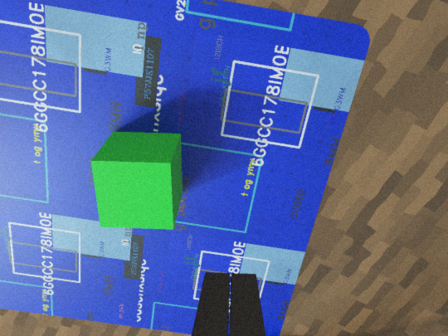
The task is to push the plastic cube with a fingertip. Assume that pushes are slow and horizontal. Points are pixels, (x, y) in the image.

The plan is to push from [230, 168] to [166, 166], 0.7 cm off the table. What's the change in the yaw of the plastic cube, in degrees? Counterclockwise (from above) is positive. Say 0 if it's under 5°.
0
